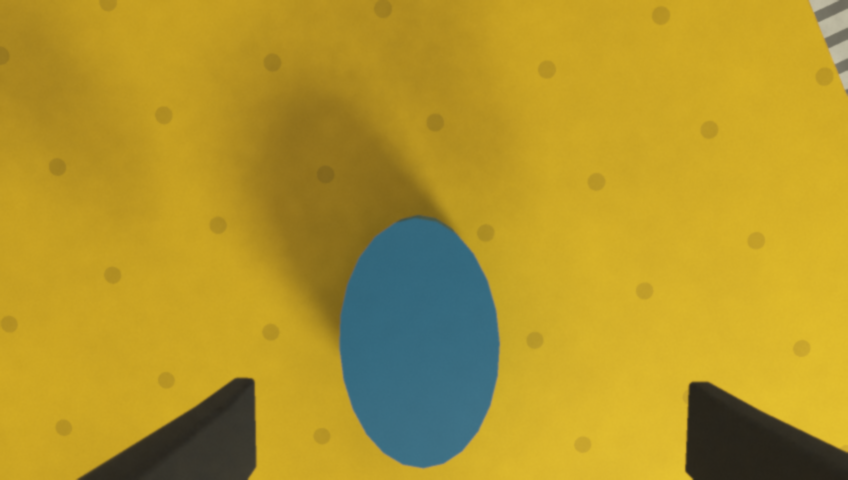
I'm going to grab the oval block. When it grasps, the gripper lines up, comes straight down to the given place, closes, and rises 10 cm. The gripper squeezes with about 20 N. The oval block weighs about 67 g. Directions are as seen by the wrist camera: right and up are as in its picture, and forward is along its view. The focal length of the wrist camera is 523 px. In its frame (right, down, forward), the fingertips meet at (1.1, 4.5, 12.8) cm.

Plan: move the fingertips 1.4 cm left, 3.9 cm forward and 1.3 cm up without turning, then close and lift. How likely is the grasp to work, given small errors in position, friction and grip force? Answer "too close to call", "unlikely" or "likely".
likely
